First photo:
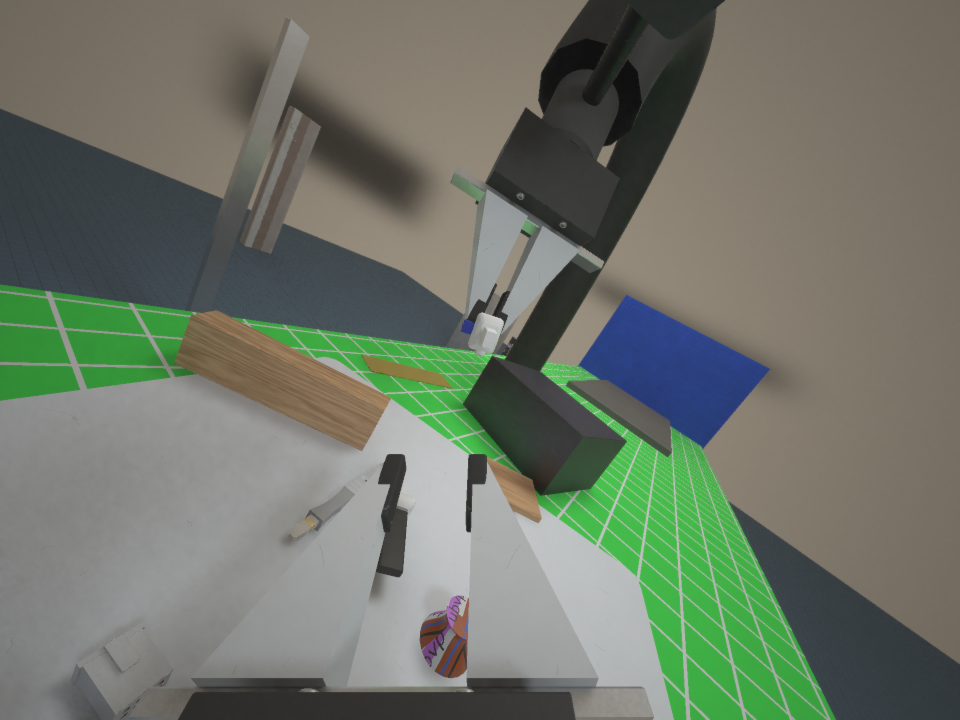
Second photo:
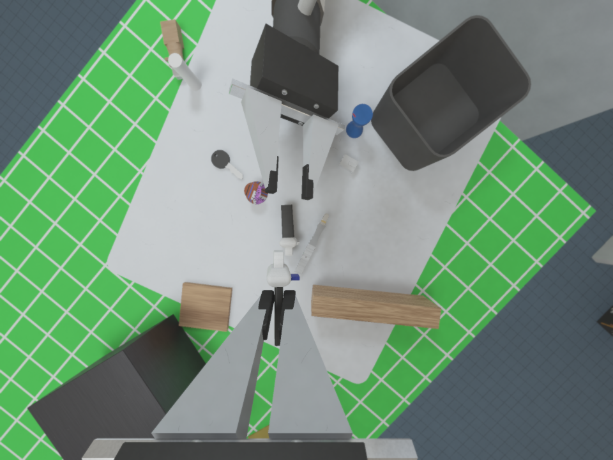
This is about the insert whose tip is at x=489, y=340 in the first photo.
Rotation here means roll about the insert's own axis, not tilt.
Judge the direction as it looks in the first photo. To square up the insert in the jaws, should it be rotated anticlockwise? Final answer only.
no
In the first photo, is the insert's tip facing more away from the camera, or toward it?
toward
